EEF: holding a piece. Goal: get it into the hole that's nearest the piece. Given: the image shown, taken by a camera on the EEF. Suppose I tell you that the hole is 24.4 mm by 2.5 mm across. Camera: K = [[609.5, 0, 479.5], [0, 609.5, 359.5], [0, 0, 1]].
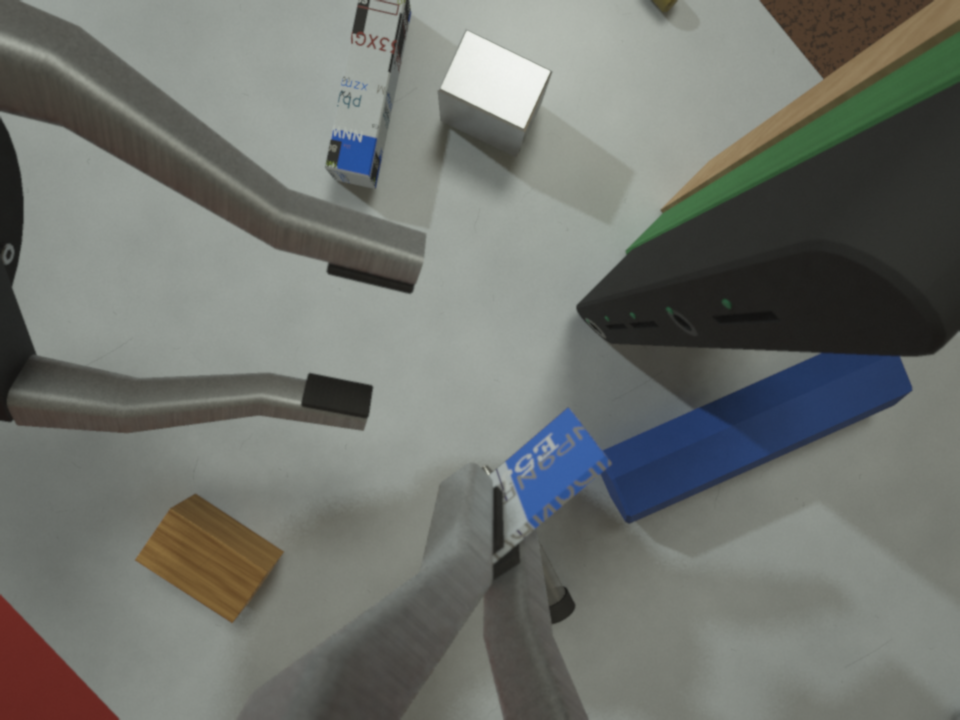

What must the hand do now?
Tilt the piece's tail end 4.7 deg right and 4.2 deg towards the camera, pivoting on its leading end. Twist it 13.6 deg counterclockwise, as seen from its tail end. Shift the piece 5.3 mm right and 0.6 mm towards the camera. Then guide it straight in.

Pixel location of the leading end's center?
(588, 432)

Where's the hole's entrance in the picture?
(742, 318)

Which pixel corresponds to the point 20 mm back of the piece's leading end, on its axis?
(508, 499)

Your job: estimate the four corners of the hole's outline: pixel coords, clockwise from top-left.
(711, 316), (771, 310), (782, 321), (719, 324)

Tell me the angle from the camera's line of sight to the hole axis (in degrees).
71.4 deg

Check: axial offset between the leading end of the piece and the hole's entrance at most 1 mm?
No

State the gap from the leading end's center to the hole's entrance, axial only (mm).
35.2 mm

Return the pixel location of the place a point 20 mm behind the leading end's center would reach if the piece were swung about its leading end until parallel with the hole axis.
(513, 507)

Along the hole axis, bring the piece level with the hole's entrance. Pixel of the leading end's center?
(719, 300)
